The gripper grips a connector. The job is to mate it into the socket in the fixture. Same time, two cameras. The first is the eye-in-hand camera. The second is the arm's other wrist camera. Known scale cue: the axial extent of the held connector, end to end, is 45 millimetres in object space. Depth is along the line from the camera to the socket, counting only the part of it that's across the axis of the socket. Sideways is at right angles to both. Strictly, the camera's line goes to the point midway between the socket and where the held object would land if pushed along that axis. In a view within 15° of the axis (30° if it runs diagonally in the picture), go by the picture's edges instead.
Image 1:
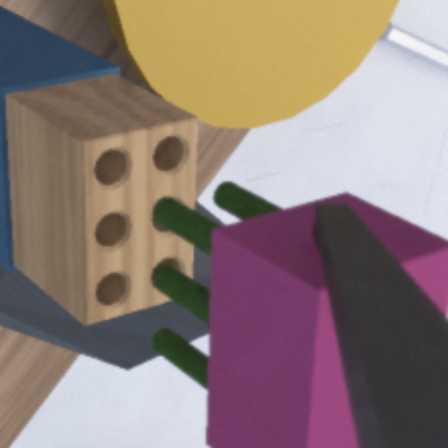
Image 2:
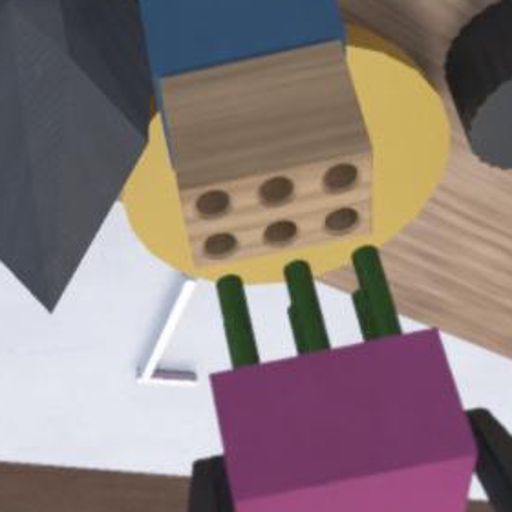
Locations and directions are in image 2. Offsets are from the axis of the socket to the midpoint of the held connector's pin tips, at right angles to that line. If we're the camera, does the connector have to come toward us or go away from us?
away from us
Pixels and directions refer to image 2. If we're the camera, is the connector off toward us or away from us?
toward us
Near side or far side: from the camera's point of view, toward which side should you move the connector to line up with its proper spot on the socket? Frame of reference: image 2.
Far side
